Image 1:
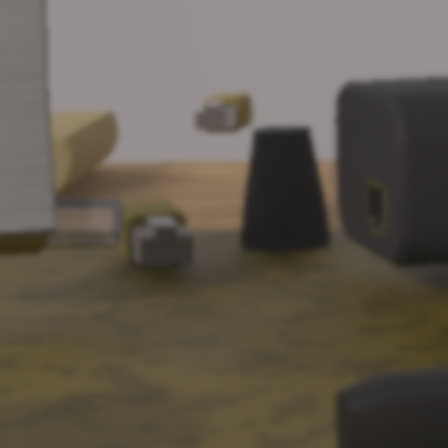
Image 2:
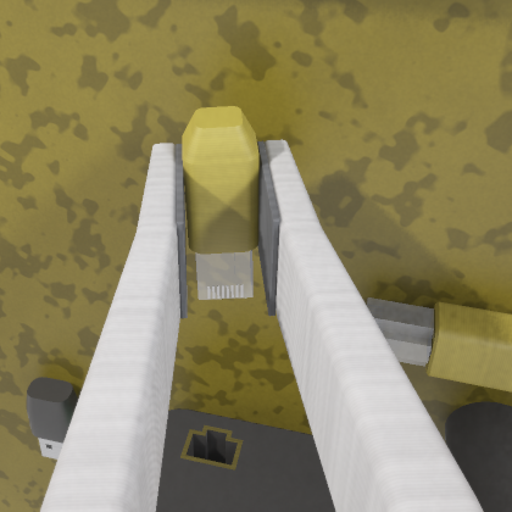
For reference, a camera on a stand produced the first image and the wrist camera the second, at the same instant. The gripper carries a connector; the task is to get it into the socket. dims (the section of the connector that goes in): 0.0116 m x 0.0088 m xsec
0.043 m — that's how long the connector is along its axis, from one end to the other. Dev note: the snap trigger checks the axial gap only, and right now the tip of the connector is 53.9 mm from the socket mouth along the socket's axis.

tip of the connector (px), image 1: [117, 218]
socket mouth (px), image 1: [376, 203]
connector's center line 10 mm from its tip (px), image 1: [68, 220]
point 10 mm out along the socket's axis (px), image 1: [329, 206]
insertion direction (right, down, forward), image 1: [0.96, -0.04, 0.27]
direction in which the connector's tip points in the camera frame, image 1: [0.96, 0.01, 0.29]
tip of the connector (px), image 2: [224, 289]
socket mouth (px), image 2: [211, 449]
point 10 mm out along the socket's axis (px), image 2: [211, 422]
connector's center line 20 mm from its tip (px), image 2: [222, 215]
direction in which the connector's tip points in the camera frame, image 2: [0.06, 0.82, 0.56]
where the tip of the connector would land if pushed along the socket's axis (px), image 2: [224, 451]
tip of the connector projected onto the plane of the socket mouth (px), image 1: [372, 201]

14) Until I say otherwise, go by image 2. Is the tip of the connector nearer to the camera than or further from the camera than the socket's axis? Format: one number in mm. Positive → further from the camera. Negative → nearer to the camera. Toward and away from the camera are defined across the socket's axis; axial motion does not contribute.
-1

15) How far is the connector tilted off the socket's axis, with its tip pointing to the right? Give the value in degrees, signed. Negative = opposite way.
2

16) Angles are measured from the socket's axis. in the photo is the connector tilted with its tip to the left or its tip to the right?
right

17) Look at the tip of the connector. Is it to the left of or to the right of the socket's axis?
right

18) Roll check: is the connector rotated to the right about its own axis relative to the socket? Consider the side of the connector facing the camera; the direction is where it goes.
yes

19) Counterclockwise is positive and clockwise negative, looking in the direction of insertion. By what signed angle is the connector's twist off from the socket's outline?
+17°

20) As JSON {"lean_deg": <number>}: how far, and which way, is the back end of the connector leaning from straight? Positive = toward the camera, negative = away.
{"lean_deg": 2}

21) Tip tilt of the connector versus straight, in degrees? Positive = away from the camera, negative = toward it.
+2°
